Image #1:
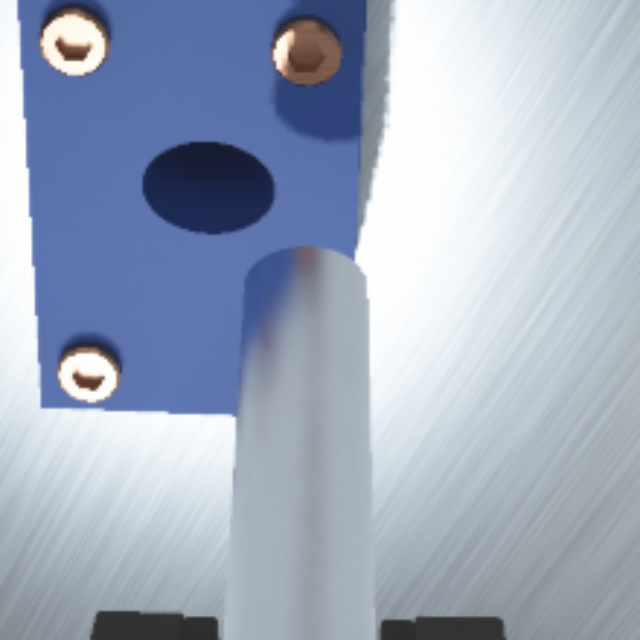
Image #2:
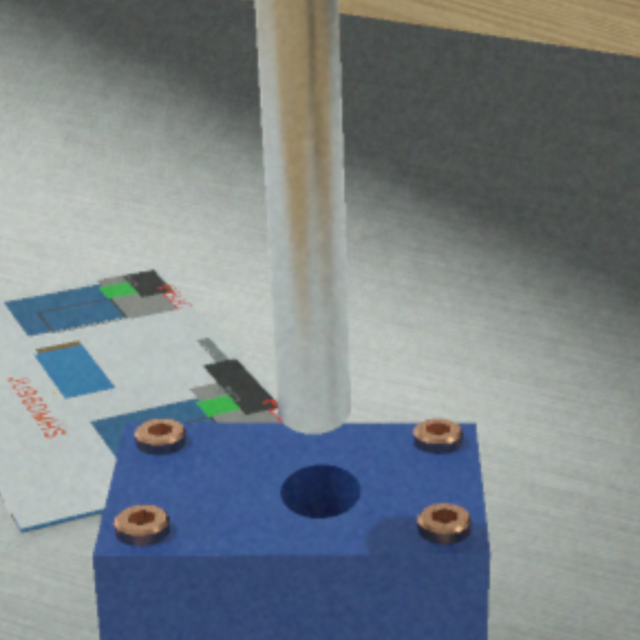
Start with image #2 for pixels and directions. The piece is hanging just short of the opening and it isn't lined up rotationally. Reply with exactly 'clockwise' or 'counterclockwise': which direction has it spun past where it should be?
counterclockwise
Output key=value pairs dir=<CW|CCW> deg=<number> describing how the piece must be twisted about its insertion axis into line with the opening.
dir=CW deg=2.1
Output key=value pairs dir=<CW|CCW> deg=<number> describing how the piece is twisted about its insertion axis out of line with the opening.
dir=CCW deg=2.1
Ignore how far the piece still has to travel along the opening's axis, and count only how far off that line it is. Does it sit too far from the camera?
No.
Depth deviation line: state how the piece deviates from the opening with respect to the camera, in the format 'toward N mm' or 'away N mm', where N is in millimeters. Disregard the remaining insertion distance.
toward 10.6 mm
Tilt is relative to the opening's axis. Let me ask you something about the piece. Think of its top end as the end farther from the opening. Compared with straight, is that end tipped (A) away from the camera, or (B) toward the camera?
B
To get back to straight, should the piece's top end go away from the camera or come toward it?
Away
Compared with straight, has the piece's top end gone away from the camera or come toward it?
Toward
